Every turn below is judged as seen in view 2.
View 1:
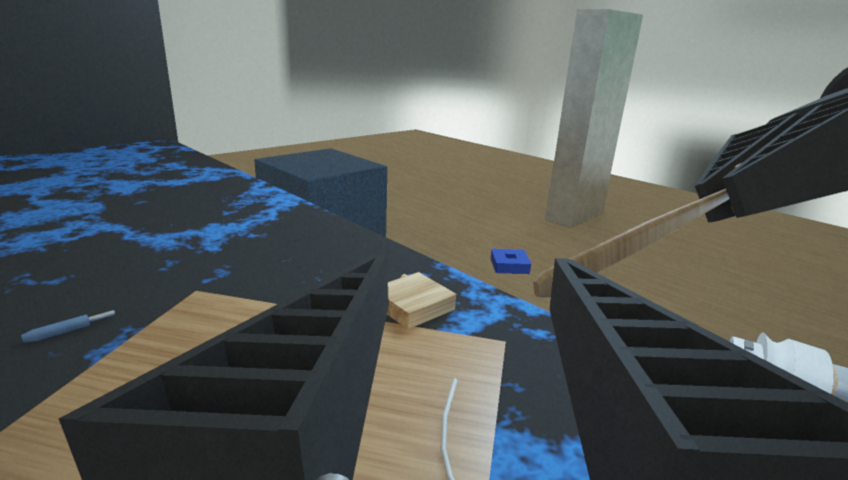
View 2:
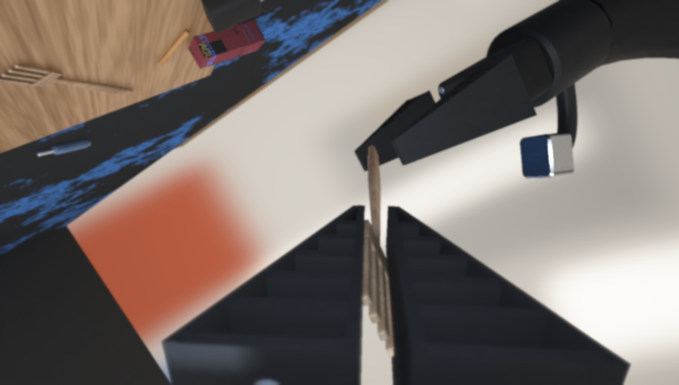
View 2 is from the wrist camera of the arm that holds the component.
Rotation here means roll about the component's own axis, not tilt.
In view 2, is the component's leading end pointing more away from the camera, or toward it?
away
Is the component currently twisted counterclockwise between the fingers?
yes
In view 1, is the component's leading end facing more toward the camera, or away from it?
toward
